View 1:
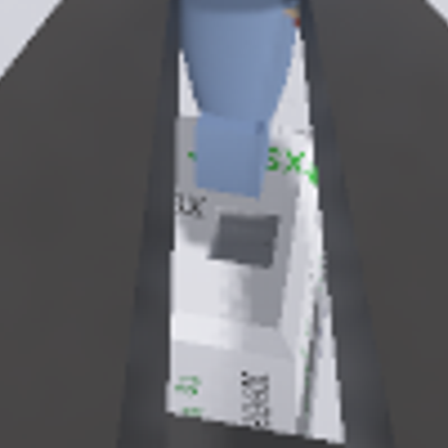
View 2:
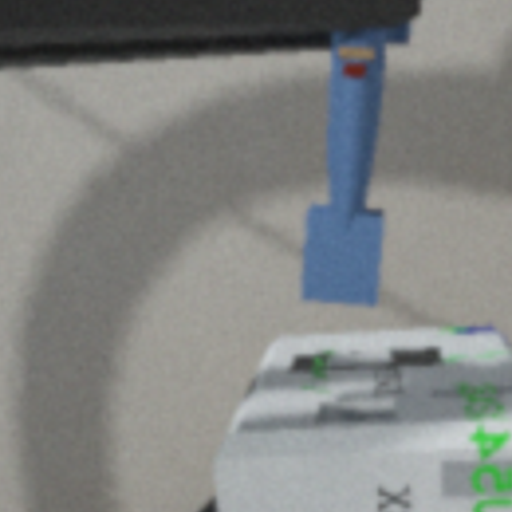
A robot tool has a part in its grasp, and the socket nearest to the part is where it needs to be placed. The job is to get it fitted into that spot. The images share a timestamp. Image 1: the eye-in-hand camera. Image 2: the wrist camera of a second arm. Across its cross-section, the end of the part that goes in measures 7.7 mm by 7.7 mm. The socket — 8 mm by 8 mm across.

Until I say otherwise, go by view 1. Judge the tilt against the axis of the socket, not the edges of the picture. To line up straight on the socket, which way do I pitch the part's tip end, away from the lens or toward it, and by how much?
Away from the lens, 7°

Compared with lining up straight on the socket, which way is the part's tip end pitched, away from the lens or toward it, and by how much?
Toward the lens, 7°

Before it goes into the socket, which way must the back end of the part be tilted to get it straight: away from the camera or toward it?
The back end must be tilted 7° toward the camera.

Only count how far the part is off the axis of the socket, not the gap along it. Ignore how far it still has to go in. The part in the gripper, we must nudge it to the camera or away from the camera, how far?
Away from the camera, 0.8 mm.

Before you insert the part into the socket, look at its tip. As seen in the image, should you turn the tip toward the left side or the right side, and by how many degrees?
The right side, 3 degrees

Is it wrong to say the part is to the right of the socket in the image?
Yes

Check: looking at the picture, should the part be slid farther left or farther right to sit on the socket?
Farther right

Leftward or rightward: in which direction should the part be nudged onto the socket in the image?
Rightward
